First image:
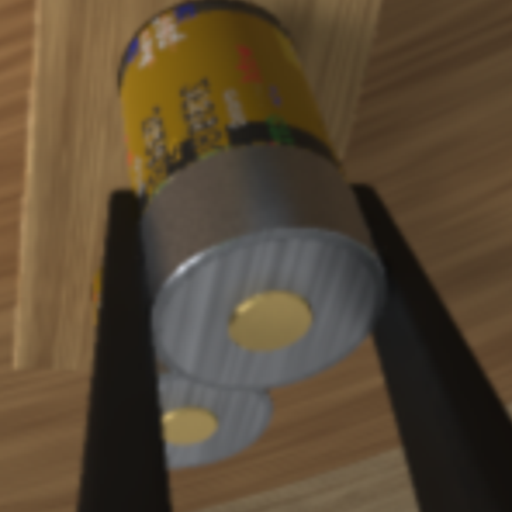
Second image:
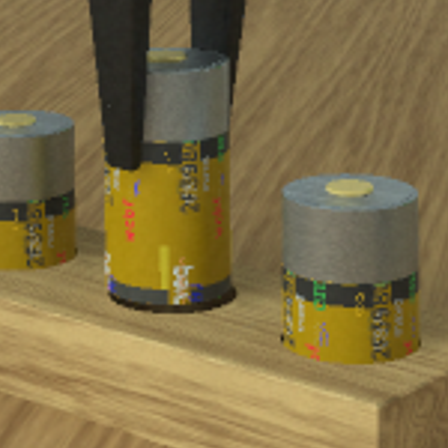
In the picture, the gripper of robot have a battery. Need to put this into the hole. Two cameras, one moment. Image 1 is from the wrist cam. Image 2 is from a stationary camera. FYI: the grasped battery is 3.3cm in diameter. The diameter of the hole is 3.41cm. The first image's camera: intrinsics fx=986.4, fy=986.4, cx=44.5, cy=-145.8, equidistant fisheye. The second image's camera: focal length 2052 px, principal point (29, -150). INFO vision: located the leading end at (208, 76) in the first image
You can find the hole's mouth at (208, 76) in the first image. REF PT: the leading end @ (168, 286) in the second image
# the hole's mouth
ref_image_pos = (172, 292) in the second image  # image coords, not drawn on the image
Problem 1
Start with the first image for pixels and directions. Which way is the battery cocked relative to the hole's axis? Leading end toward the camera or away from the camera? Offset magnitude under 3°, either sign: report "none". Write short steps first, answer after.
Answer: If it were straight, the battery would be seen about 35° from end-on
It's seen about 34° from end-on
Its tail end leans 35 - 34 = 1° toward the camera, so its leading end points away from the camera
So: none
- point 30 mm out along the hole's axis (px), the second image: (170, 181)
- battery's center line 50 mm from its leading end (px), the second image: (165, 100)
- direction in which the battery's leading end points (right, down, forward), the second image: [0.02, 0.99, 0.10]
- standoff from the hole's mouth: 1.7 mm
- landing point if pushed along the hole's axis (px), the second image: (168, 292)
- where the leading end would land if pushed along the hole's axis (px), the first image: (207, 71)
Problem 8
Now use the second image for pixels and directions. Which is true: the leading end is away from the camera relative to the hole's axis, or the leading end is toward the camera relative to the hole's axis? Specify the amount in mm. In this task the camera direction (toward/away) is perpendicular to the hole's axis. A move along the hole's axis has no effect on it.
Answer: away, 0.4 mm
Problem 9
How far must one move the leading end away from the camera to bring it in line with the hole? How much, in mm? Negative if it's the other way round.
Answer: -0.4
